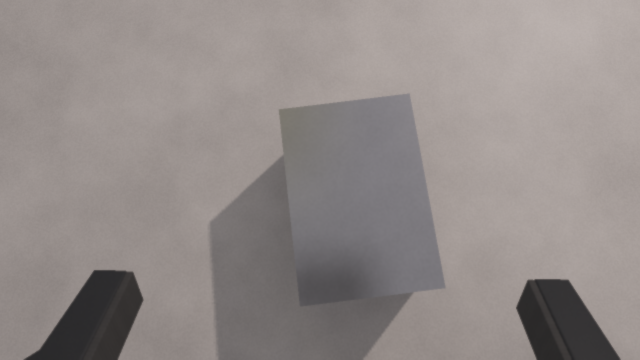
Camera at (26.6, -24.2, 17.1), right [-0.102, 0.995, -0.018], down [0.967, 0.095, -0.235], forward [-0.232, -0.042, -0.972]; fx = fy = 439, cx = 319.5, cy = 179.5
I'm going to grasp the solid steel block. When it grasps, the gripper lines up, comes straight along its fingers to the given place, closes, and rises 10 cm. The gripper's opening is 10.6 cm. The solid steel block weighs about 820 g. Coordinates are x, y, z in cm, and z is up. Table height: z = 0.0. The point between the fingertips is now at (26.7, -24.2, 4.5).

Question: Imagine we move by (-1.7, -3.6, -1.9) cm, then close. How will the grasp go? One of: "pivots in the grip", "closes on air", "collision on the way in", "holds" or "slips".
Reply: collision on the way in

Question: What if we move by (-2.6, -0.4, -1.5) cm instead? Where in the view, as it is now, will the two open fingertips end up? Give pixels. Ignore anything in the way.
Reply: (160, 204) and (487, 209)

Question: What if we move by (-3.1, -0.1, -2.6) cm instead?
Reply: (184, 196) and (486, 201)

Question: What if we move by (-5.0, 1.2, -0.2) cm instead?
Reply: (212, 125) and (559, 129)
